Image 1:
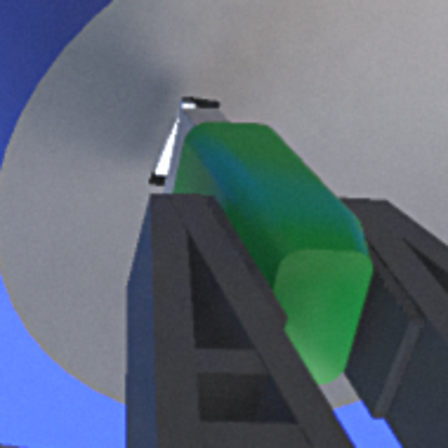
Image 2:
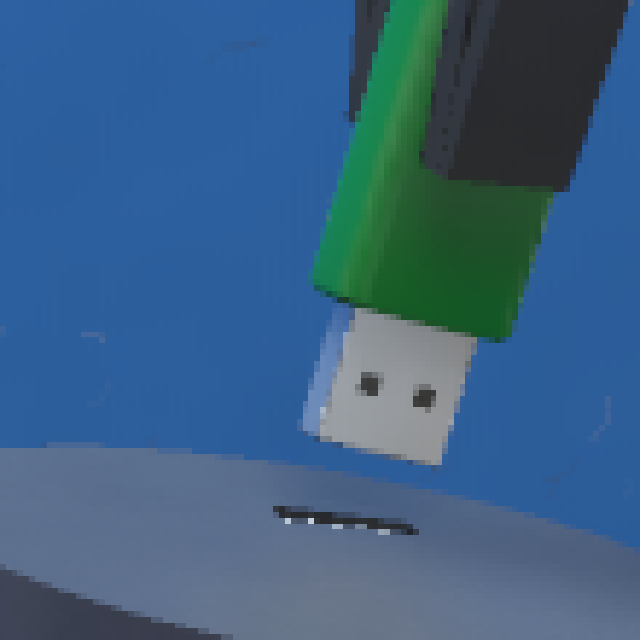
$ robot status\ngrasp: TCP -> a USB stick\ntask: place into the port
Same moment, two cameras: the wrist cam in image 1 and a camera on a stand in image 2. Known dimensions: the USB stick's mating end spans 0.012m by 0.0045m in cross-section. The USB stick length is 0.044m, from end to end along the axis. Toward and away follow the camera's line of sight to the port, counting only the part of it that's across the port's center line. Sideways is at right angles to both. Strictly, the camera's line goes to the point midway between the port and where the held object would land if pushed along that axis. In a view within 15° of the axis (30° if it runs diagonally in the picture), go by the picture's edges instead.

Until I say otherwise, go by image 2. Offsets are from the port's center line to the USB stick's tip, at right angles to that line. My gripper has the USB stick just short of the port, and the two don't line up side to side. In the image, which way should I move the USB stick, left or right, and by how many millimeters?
Left, 0.9 mm
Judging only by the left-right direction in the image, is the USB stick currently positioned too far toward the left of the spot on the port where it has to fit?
No
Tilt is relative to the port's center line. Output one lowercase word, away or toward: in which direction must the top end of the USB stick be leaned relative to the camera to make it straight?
toward
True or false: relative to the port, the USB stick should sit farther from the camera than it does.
False
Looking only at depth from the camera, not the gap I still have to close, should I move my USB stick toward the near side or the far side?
Toward the near side.
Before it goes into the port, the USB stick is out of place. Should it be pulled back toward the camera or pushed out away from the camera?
Pulled back
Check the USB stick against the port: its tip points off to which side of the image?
Left
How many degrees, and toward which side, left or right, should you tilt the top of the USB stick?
6 degrees, left
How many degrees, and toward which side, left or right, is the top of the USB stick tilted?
6 degrees, right
